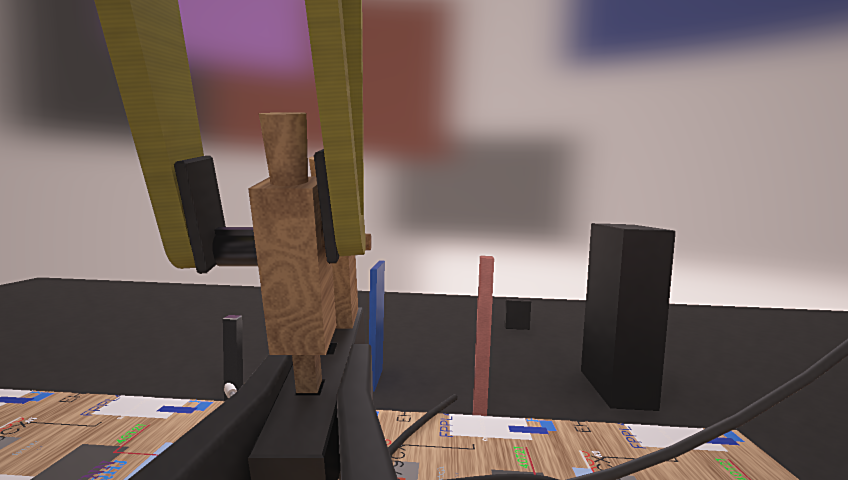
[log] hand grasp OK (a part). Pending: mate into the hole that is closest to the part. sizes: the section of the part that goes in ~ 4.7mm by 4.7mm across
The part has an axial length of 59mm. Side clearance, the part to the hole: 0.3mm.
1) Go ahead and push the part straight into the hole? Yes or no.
Yes. It's lined up and straight, so push it straight in.
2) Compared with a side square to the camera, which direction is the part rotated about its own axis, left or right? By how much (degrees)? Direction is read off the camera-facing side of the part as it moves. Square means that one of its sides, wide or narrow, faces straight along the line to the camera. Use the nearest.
17 degrees left
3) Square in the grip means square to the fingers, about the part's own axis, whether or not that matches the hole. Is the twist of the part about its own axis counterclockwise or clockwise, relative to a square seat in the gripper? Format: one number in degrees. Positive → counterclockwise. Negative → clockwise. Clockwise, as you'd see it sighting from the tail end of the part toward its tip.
-4
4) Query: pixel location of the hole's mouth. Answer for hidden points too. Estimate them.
[310, 387]
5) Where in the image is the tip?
[309, 386]
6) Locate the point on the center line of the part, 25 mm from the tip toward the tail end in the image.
[299, 284]
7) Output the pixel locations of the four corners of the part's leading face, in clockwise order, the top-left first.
[301, 380], [322, 380], [317, 393], [296, 393]
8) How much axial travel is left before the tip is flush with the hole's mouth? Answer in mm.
0.2 mm
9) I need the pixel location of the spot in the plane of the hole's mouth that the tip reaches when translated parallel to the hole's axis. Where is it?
[309, 387]
